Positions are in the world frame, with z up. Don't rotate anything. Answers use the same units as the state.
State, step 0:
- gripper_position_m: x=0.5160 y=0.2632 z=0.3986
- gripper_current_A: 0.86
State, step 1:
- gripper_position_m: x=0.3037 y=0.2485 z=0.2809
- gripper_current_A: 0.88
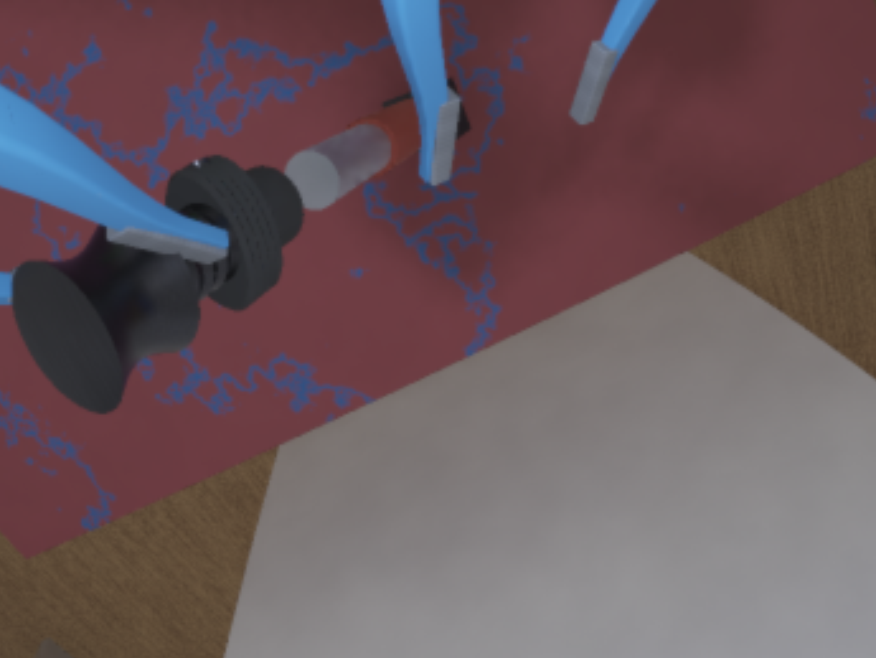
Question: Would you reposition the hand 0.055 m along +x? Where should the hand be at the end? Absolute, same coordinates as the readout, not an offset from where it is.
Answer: x=0.3587 y=0.2485 z=0.2809
